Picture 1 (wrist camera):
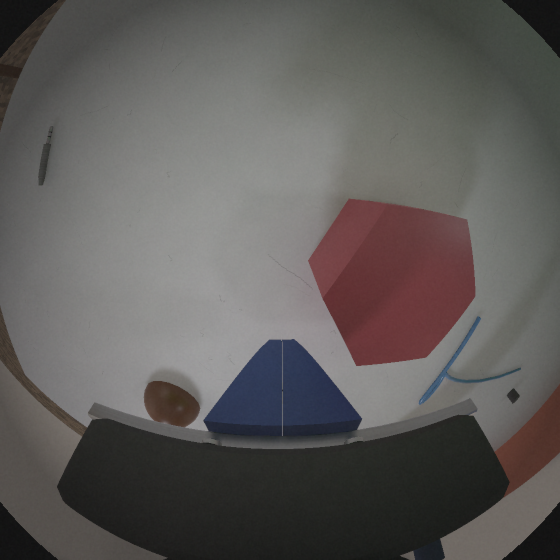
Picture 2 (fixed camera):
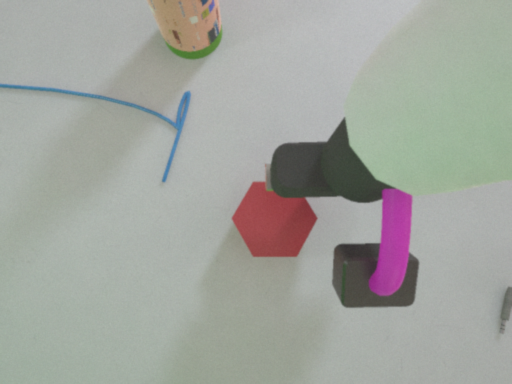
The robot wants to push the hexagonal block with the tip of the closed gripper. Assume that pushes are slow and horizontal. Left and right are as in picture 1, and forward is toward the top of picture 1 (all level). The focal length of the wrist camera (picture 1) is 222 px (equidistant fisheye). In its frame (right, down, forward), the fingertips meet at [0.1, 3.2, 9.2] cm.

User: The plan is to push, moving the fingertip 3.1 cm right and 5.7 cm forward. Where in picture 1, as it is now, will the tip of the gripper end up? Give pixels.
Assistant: [373, 218]

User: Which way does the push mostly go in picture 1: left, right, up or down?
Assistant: up

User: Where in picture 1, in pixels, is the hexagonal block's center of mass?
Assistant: [392, 277]

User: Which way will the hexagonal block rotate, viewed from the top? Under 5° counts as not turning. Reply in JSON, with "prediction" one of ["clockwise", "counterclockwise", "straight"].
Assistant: {"prediction": "clockwise"}

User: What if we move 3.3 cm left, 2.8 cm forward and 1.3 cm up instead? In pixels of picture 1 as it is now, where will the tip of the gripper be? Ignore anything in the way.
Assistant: [183, 310]

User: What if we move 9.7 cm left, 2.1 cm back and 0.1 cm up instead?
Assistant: [116, 366]

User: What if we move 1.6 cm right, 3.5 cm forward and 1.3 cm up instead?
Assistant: [336, 293]
